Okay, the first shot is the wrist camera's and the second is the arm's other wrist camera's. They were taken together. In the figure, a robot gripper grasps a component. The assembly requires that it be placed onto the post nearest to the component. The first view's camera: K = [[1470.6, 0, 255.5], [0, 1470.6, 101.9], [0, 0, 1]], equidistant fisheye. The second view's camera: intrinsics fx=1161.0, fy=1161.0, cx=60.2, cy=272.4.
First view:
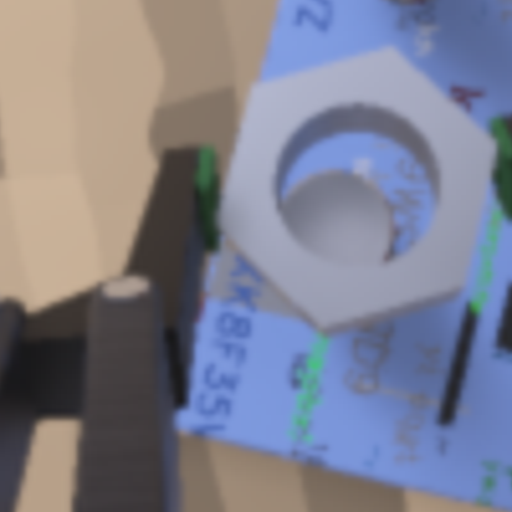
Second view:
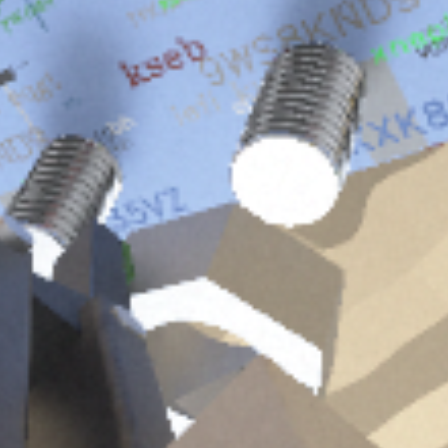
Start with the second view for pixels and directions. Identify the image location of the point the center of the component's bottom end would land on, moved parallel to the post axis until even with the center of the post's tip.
x=275, y=168
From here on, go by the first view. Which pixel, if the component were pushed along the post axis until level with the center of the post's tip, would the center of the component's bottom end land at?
x=354, y=233
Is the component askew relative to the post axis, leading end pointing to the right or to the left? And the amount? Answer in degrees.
0.3° right
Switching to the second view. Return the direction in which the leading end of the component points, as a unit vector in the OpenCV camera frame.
[0.35, -0.65, 0.68]
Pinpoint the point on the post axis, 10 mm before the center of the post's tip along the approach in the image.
x=272, y=217
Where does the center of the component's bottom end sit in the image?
x=233, y=295
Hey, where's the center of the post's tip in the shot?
x=283, y=183
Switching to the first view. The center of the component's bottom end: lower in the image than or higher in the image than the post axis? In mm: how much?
0.8 mm lower
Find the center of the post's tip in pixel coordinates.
x=335, y=228
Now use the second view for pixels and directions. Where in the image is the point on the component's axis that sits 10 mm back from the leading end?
x=216, y=340
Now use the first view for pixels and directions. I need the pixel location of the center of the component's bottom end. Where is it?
x=356, y=207
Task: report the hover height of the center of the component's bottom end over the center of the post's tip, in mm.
34.0
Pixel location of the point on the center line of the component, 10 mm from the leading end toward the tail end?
x=357, y=194
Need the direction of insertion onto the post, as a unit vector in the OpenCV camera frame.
[0.06, 0.19, 0.98]
